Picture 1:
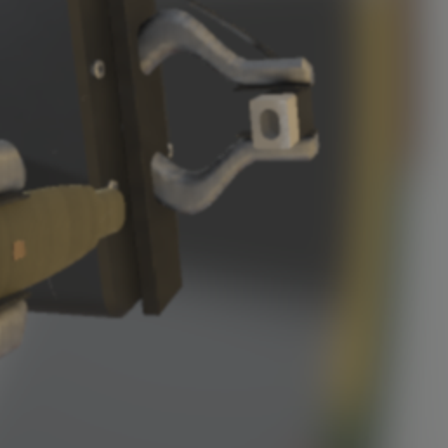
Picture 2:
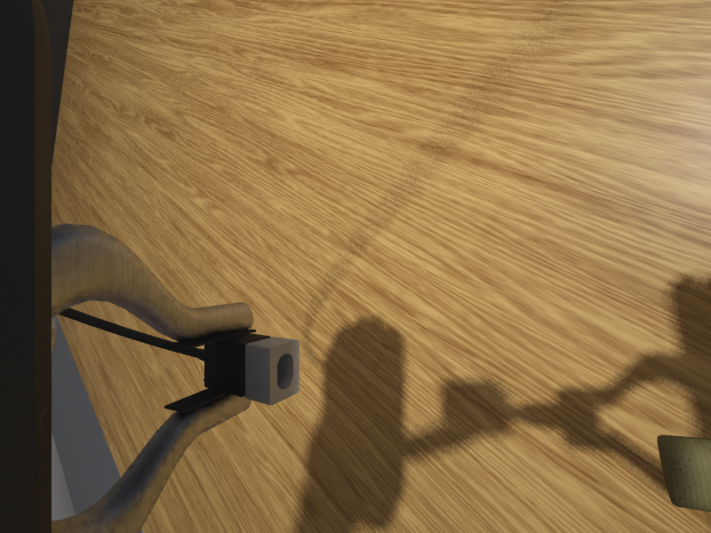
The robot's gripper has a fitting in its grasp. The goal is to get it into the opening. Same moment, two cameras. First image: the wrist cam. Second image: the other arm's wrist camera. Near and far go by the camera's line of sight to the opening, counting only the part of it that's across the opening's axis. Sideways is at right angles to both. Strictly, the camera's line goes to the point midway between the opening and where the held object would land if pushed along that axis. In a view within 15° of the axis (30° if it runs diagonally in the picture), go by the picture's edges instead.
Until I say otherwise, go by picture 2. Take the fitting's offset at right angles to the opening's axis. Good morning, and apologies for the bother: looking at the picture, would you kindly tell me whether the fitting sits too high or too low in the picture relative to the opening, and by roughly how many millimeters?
Too low, by 2.5 mm
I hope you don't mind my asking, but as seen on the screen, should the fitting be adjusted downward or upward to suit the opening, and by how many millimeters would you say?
Upward, 2.5 mm
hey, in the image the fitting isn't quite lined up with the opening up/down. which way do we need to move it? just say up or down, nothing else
up
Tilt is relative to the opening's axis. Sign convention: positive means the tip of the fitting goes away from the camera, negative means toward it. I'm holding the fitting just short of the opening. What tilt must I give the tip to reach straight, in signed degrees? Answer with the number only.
-4
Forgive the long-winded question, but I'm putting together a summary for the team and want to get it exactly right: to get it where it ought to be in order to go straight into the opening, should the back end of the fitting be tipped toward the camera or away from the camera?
Away
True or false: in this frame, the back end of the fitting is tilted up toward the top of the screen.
True
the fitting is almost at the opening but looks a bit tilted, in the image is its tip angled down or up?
its tip is angled down.
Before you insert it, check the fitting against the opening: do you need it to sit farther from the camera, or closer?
Farther
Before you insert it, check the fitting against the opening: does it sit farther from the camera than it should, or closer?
Closer
